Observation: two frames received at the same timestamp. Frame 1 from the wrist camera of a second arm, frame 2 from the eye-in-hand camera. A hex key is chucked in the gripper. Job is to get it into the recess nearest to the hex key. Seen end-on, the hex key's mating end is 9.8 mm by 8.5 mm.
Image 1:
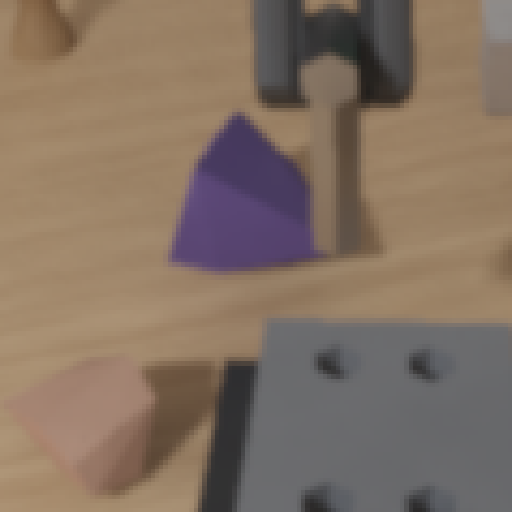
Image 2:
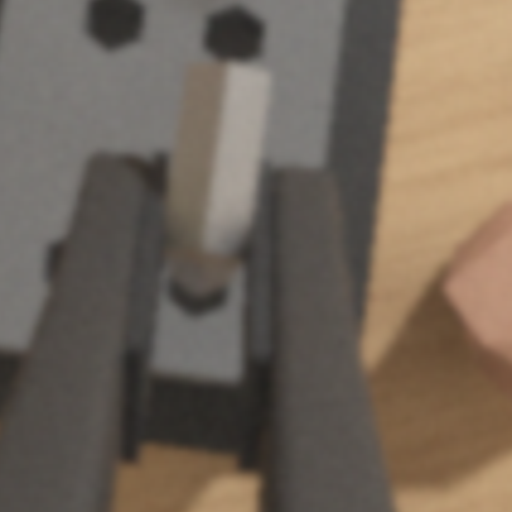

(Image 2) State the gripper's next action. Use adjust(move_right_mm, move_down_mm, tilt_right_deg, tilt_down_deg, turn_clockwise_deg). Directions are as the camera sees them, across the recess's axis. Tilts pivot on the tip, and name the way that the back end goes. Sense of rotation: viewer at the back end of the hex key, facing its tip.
adjust(-0.2, 0.1, 0, 0, 0)
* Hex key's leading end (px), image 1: (337, 243)
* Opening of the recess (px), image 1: (339, 361)
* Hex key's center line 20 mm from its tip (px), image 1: (336, 149)
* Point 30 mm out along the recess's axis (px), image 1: (338, 236)
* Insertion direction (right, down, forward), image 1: [0.08, 0.85, 0.52]
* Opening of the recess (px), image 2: (198, 284)
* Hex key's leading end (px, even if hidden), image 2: (202, 259)
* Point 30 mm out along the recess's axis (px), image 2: (200, 259)
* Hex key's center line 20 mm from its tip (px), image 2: (205, 237)
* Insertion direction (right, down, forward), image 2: [0.00, 0.24, 0.97]
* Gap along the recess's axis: 28.7 mm
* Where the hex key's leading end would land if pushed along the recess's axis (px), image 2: (200, 283)
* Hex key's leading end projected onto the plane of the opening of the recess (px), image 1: (337, 362)
